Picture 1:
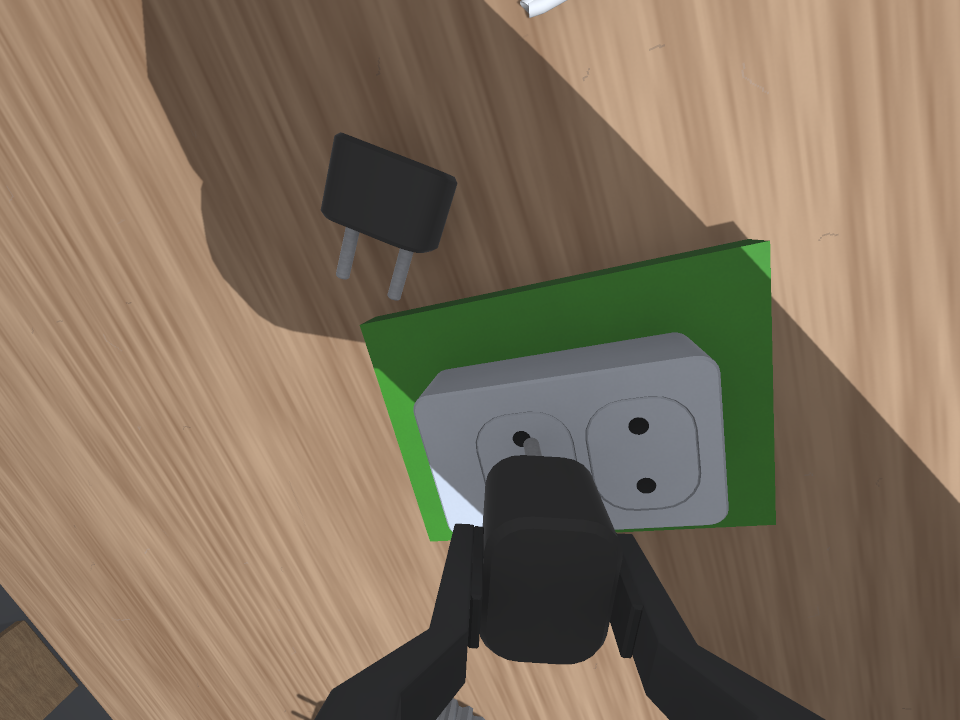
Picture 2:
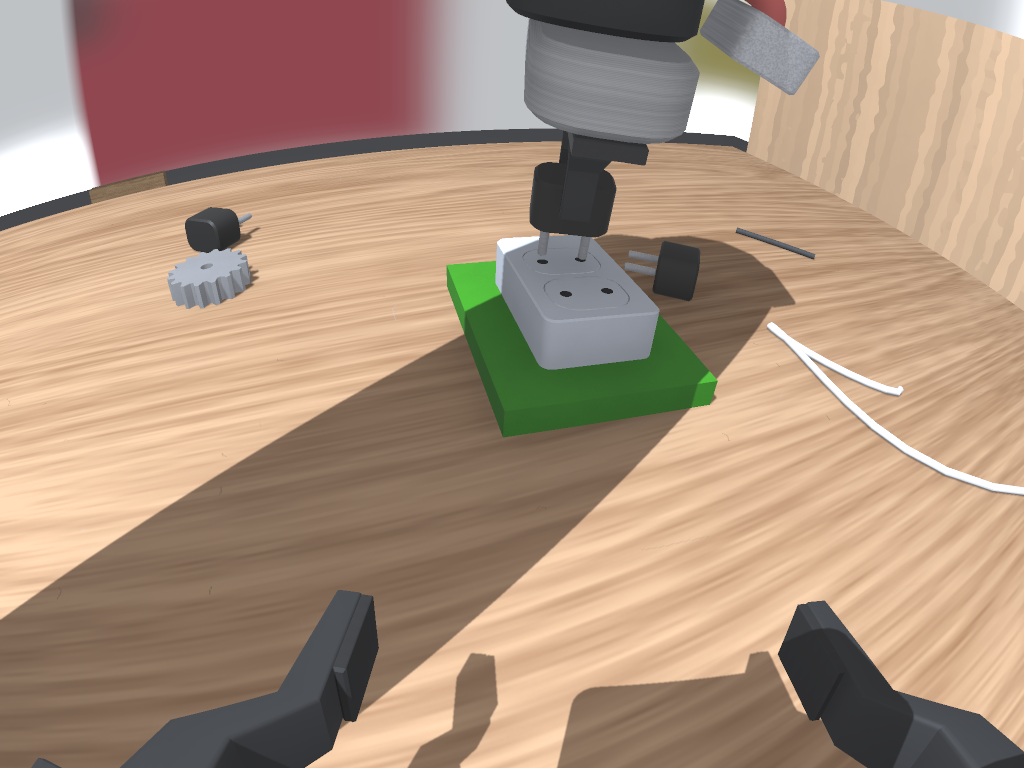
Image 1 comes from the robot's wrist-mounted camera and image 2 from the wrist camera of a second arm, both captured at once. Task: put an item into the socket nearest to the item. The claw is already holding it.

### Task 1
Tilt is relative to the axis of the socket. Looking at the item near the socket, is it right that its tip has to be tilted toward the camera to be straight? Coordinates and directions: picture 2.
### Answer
Yes
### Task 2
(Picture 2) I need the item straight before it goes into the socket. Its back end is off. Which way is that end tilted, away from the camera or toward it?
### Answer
Toward the camera.
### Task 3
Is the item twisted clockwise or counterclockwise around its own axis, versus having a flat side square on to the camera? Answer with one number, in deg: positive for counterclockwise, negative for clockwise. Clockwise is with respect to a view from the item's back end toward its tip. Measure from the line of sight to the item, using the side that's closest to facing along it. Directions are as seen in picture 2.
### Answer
8
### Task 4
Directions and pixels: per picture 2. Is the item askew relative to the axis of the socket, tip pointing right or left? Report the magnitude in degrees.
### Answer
left, 3°
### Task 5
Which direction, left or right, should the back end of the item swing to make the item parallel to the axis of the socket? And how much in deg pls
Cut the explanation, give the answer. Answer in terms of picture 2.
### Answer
left, 3°
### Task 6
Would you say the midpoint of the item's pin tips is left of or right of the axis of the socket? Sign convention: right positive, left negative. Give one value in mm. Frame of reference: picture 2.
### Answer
-0.1
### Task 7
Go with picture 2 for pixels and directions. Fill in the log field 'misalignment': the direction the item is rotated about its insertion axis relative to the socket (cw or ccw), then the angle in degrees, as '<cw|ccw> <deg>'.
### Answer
cw 16
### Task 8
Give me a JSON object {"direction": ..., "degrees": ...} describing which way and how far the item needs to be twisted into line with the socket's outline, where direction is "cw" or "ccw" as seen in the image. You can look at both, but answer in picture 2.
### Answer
{"direction": "ccw", "degrees": 16}
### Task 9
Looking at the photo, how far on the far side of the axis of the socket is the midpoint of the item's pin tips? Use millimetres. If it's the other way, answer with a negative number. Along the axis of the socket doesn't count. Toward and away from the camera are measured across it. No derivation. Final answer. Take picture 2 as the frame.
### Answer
-0.2
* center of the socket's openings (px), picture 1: [528, 467]
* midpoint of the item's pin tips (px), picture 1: [528, 472]
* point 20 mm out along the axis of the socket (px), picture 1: [522, 513]
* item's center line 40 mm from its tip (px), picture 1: [547, 591]
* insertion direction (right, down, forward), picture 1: [0.19, -0.32, 0.93]
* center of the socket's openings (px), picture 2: [561, 260]
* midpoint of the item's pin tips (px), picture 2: [561, 255]
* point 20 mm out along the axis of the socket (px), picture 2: [565, 221]
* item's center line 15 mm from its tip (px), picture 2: [566, 228]
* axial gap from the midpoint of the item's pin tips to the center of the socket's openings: 2.6 mm
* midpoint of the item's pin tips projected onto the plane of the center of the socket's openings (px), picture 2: [561, 260]
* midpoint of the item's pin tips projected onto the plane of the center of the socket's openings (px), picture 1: [528, 467]
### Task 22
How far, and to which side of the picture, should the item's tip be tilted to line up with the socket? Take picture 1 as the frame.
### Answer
9° to the right
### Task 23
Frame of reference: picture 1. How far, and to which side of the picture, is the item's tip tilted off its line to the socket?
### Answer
9° to the left
